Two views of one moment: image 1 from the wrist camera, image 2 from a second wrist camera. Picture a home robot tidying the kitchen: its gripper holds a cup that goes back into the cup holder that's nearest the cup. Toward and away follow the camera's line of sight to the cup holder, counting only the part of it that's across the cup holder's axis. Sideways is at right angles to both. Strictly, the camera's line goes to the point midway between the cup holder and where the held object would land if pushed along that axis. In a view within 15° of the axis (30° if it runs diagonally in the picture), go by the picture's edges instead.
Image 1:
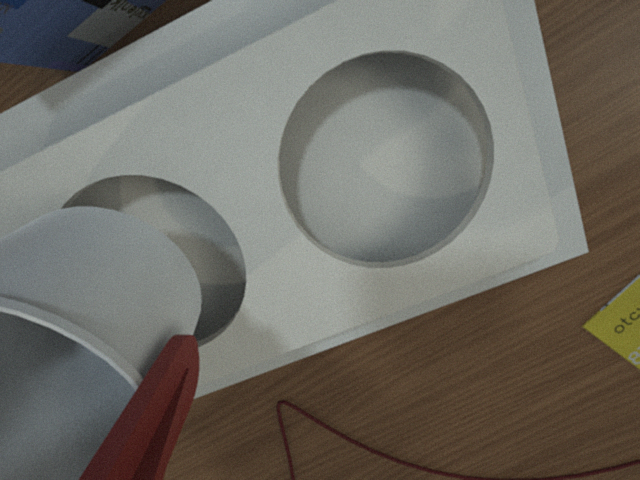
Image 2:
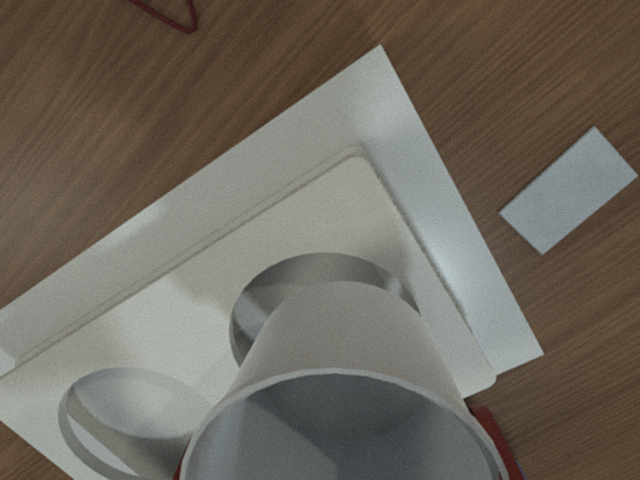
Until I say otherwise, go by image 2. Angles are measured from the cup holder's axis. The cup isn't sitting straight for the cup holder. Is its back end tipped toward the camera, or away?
Toward

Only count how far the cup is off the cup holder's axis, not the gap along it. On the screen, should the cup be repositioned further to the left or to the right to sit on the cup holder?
It should be repositioned further to the left.

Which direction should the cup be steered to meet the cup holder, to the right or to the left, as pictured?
It should be steered to the left.

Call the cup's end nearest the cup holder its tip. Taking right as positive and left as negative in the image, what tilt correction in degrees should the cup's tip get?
-3°

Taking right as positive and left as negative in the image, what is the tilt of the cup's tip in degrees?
3°

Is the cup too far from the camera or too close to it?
Too close to the camera, by 1.0 mm.

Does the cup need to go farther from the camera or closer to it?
Farther from the camera, by 1.0 mm.
